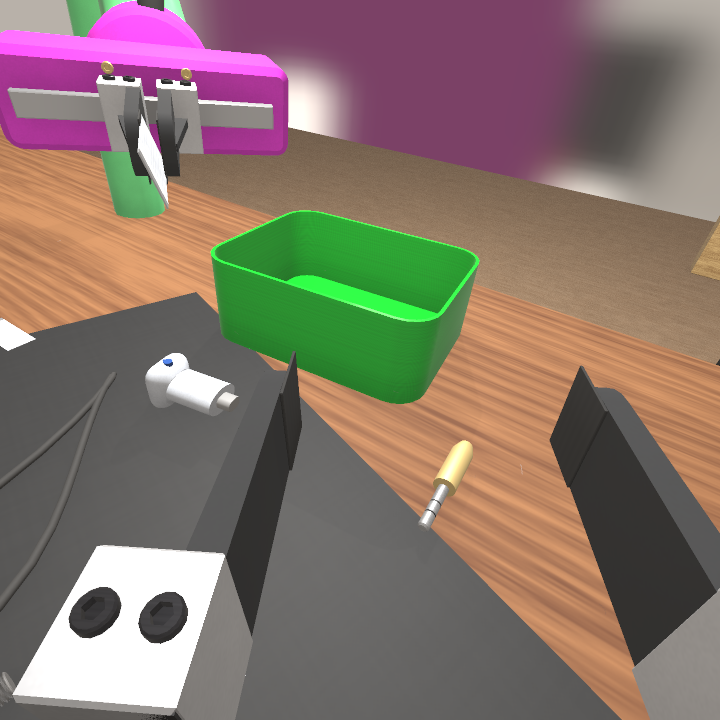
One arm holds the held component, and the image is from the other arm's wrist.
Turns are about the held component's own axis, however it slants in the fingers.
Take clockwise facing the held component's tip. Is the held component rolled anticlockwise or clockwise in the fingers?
Anticlockwise
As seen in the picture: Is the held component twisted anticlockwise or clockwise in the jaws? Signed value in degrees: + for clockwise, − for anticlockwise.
-18
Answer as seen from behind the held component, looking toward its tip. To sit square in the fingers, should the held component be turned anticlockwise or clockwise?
Anticlockwise
